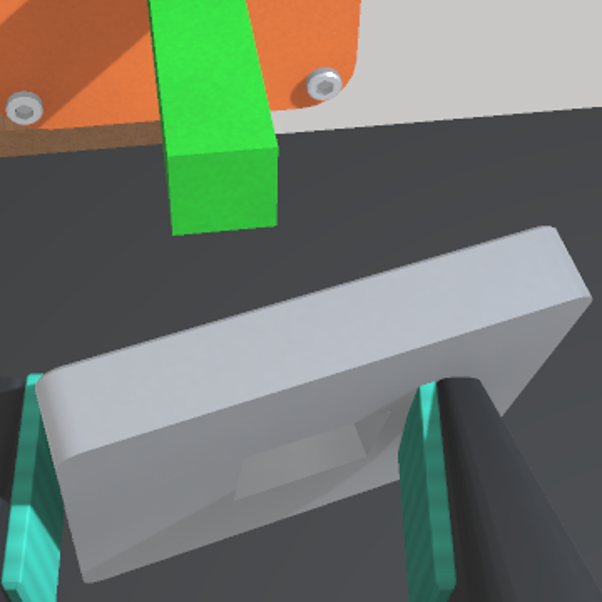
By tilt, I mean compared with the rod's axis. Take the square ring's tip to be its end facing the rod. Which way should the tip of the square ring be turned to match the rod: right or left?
Right

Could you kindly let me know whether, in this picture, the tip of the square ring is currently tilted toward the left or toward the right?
The tip is tilted toward the left.

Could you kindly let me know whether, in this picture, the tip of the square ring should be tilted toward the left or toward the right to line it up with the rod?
The tip should be tilted toward the right.

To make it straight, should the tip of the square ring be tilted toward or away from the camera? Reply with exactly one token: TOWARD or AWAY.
AWAY

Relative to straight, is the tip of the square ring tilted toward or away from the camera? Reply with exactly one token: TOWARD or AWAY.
TOWARD

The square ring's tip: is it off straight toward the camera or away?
Toward, by 20°.

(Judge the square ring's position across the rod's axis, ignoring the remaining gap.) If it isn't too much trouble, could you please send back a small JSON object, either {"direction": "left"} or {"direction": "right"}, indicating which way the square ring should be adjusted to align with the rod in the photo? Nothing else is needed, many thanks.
{"direction": "left"}

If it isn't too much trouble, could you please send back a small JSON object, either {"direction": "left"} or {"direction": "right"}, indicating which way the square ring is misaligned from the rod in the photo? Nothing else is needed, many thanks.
{"direction": "right"}

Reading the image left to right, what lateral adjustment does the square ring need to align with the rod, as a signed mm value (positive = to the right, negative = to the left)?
-3 mm

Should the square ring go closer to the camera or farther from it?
Farther

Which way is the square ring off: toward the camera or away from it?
Toward the camera, 7 mm.
